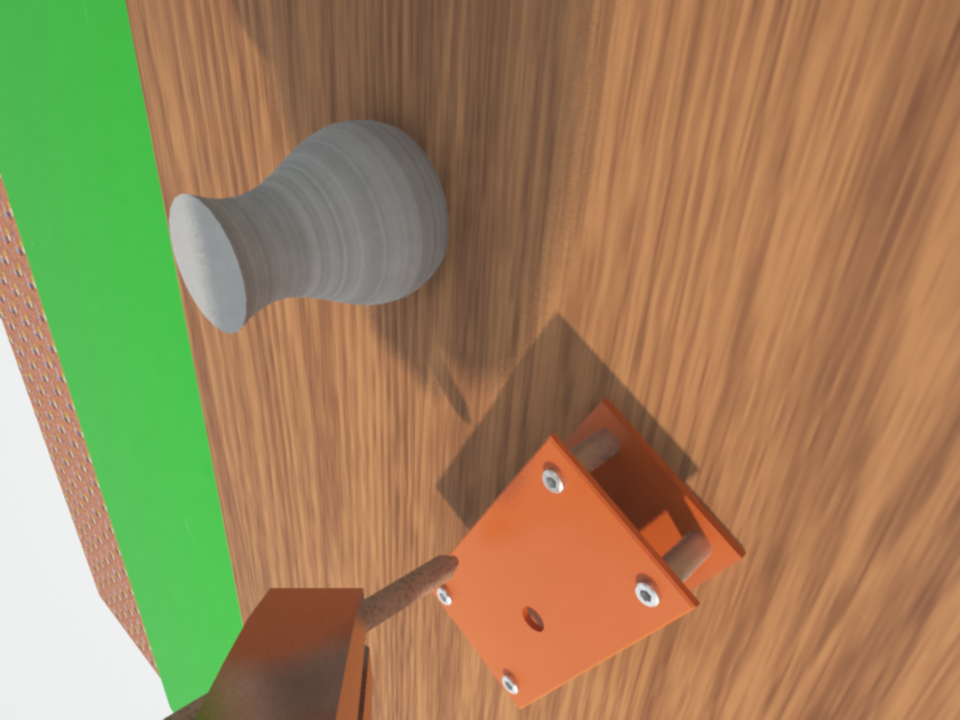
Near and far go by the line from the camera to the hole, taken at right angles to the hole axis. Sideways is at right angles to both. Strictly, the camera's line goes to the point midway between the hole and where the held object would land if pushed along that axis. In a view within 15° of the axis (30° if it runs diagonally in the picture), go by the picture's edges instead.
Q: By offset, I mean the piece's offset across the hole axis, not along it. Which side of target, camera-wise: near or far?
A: Far.
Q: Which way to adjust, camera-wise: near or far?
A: Near.
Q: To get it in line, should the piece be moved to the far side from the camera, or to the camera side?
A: To the camera side, 2.9 mm.
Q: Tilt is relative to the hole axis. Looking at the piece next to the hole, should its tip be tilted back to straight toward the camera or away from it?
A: Its tip should be tilted back toward the camera.
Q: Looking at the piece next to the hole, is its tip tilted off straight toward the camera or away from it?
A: Its tip is tilted off away from the camera.
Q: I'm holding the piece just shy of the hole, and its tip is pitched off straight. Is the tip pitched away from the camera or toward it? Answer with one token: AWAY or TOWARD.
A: AWAY
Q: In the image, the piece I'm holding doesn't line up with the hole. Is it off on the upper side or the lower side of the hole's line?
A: upper
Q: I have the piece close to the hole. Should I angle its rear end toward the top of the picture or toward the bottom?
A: Bottom
